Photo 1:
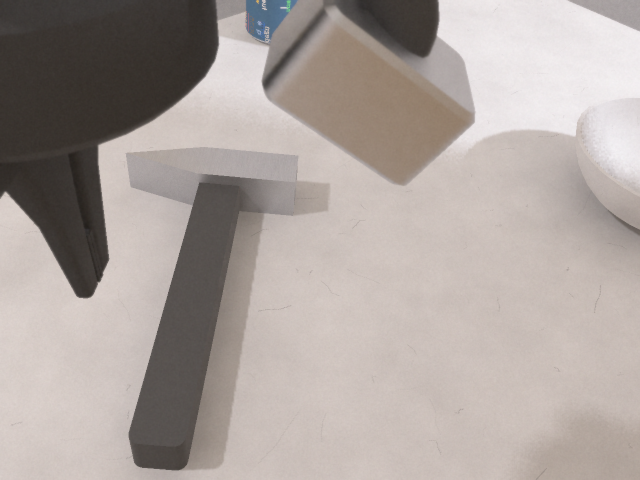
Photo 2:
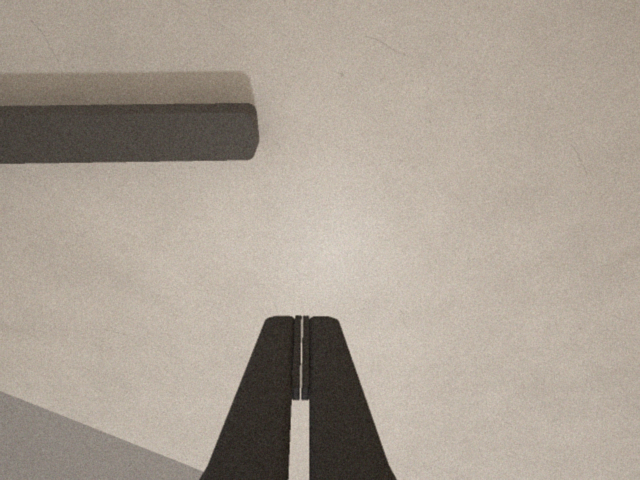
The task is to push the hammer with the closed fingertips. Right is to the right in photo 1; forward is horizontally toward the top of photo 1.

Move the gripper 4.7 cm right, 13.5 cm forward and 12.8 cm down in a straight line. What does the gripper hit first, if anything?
Nothing
